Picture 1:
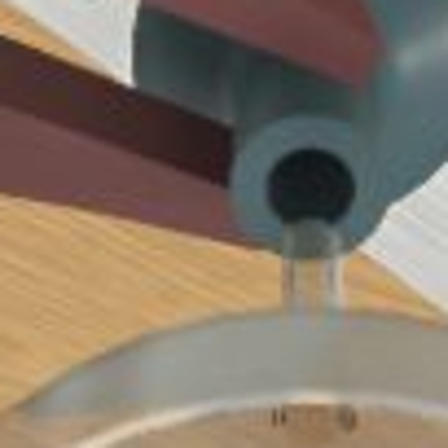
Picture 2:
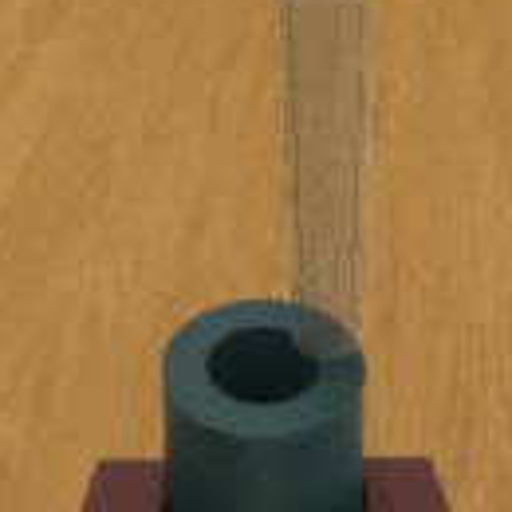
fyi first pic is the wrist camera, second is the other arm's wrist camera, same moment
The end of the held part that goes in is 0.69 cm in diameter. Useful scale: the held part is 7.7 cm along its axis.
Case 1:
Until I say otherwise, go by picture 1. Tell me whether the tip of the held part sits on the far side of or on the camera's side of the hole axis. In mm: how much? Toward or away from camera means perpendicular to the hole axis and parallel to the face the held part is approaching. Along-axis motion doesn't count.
Far side, 5.7 mm

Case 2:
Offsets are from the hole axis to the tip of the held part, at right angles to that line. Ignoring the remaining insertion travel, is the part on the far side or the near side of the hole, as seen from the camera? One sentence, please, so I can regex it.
It is on the far side.

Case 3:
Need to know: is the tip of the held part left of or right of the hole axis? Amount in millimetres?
Right, 0.1 mm
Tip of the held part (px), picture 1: x=312, y=244
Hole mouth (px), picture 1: x=310, y=189
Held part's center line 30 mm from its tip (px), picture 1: x=313, y=410
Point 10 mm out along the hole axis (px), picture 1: x=310, y=237
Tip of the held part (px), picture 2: x=327, y=335
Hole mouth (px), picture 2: x=263, y=364
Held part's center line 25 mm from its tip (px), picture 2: x=326, y=58
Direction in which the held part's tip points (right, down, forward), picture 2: [0.03, 0.90, 0.44]
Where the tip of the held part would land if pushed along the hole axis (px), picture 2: x=327, y=340
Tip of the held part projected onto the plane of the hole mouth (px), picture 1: x=312, y=242
